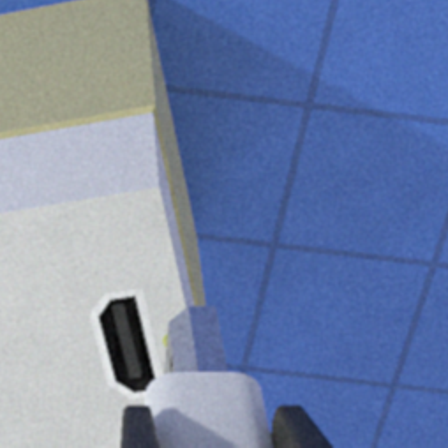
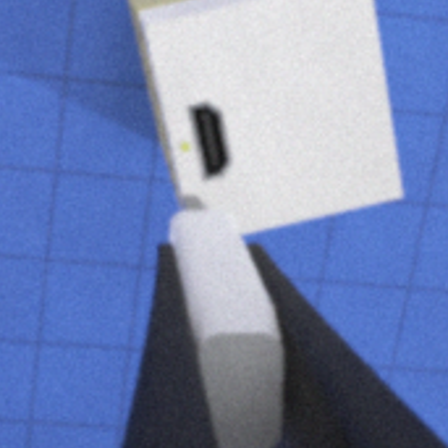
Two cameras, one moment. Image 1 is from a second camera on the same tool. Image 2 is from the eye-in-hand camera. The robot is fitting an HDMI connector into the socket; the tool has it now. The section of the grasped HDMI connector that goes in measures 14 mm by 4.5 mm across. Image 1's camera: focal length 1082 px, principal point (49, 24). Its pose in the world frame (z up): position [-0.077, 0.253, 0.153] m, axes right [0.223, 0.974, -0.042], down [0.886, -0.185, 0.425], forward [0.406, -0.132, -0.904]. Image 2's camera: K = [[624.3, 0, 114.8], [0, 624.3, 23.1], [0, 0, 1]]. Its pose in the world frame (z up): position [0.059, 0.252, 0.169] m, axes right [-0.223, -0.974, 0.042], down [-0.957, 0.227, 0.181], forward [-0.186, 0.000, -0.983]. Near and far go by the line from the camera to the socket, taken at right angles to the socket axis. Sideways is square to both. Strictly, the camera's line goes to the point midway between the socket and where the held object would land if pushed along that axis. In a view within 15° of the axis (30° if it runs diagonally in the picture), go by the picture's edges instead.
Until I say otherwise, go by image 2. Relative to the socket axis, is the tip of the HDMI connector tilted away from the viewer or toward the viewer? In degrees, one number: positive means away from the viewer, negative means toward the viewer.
5
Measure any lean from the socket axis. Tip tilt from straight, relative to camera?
5° away from the camera.
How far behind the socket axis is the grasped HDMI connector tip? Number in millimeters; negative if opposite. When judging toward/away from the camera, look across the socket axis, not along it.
9
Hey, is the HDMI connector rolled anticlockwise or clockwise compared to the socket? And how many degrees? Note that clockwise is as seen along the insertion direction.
13 degrees clockwise
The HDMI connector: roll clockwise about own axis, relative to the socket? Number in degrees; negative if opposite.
13
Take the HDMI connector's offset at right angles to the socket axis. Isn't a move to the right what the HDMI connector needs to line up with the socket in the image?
Yes
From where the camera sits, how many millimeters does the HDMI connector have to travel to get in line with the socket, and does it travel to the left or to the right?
9 mm, to the right
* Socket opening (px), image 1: (126, 346)
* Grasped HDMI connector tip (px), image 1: (187, 355)
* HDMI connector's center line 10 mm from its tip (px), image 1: (199, 438)
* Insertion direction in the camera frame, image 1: [0.04, -0.43, 0.90]
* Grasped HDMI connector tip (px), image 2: (194, 232)
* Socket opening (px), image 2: (211, 140)
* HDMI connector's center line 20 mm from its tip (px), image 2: (211, 293)
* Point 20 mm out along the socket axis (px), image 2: (234, 185)
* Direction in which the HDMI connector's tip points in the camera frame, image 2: [0.00, -0.11, 0.99]
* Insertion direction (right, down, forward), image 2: [-0.04, -0.18, 0.98]
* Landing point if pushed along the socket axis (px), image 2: (182, 196)
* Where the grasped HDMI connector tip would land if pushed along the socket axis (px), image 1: (178, 267)
